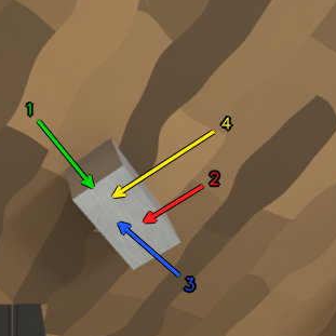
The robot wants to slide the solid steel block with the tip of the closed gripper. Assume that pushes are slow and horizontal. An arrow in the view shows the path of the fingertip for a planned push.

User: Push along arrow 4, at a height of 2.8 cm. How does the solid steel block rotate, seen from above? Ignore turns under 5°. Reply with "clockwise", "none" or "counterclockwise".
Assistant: counterclockwise

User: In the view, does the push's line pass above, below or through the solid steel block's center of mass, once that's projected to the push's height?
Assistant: Above it

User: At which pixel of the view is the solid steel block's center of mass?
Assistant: (122, 204)
